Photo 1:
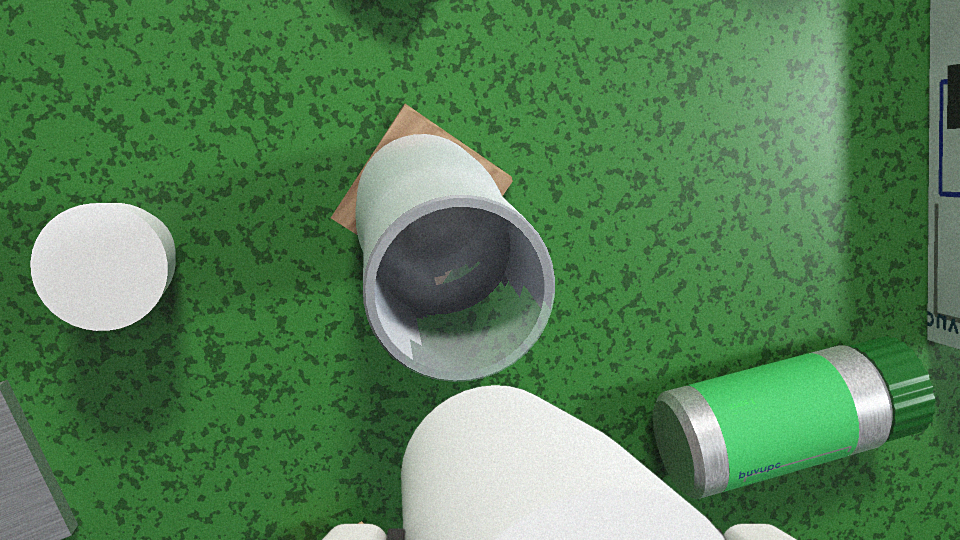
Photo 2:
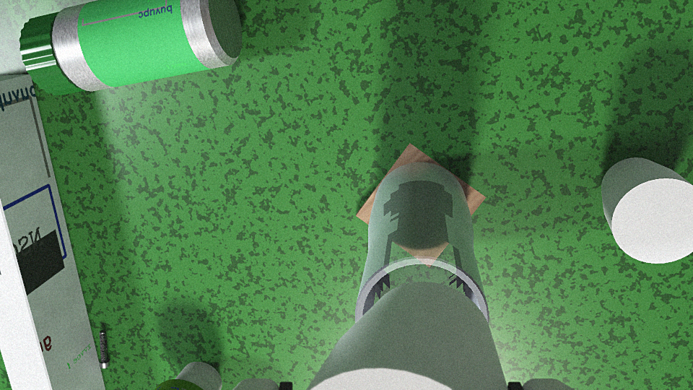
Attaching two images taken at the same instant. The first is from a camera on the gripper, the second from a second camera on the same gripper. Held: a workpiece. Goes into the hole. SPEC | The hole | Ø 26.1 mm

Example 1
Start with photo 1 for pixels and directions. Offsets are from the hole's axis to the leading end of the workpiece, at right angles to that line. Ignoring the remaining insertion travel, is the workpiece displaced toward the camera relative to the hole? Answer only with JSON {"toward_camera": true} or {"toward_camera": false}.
{"toward_camera": false}

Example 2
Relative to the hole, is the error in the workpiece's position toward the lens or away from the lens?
Away from the lens

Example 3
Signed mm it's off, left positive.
4 mm

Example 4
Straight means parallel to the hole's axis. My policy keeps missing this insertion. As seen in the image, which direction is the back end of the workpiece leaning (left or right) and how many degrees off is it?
Right, 8 degrees
